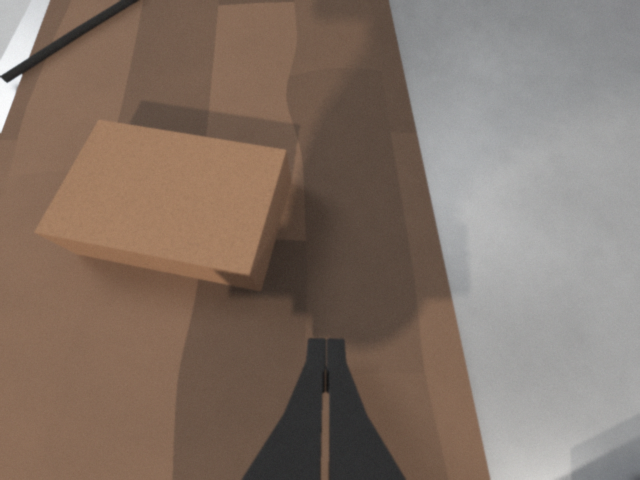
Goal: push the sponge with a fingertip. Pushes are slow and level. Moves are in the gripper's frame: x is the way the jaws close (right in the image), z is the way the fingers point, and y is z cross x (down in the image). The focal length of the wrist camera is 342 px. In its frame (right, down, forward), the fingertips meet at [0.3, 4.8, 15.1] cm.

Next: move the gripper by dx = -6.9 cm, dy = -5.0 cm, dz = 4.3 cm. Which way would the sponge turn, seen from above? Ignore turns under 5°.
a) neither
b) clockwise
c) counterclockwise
a

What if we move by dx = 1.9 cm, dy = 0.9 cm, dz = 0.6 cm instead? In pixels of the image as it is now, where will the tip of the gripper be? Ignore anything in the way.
[367, 358]
